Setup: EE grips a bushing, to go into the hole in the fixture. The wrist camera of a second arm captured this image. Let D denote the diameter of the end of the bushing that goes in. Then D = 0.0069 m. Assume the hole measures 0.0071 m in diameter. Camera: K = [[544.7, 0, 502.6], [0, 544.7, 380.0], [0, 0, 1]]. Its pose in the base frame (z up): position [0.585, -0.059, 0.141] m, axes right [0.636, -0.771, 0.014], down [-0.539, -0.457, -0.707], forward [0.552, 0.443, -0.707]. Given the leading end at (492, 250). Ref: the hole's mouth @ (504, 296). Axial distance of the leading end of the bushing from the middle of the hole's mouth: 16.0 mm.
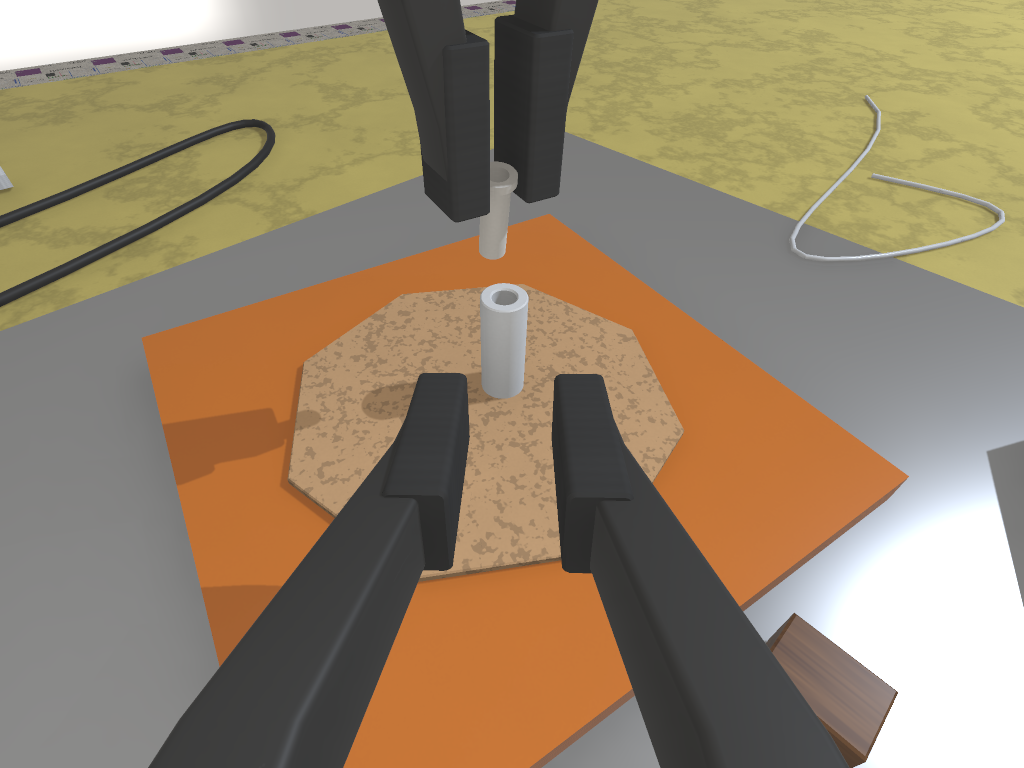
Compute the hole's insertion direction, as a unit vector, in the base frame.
[0.00, 0.00, -1.00]

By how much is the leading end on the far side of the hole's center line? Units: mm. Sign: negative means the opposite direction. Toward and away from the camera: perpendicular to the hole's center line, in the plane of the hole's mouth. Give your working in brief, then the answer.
Leading end at (492, 250), hole at (504, 296)
Gap along the axis ≈ 16.0 mm
Pushed straight in, it lands at (492, 300)
Its miss has a component of 4.1 px towards the camera
Scale that way ≈ 2.15 px/mm
Offset = 4.1 / 2.15 = 1.9 mm
=> -1.9

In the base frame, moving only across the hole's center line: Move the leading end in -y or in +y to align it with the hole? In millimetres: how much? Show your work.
Move right ≈ 3.4 mm, along [0.64, -0.77, 0.00]
Move away from the camera ≈ 1.9 mm, along [0.77, 0.64, 0.00]
y: 3.4 × -0.77 + 1.9 × 0.64 = -1.4 mm
=> -y, 1.4 mm

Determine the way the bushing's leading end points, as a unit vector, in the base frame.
[0.12, 0.17, -0.98]

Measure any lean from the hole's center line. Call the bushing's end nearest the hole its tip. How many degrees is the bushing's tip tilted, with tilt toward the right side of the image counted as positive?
-3°

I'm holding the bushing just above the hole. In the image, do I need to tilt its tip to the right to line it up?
Yes

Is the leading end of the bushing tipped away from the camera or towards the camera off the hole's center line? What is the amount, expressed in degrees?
away, 12 degrees

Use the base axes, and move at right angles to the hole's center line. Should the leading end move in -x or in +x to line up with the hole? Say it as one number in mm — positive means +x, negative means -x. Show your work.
Move right ≈ 3.4 mm, along [0.64, -0.77, 0.00]
Move away from the camera ≈ 1.9 mm, along [0.77, 0.64, 0.00]
x: 3.4 × 0.64 + 1.9 × 0.77 = 3.6 mm
=> +3.6

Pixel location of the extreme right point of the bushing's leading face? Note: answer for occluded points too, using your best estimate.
(505, 250)

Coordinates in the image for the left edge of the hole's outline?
(491, 296)

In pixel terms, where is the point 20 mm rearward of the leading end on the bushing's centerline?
(496, 184)

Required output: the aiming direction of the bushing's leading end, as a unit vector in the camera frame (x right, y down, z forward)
[-0.07, 0.55, 0.83]

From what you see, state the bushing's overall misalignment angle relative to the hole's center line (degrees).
12 degrees
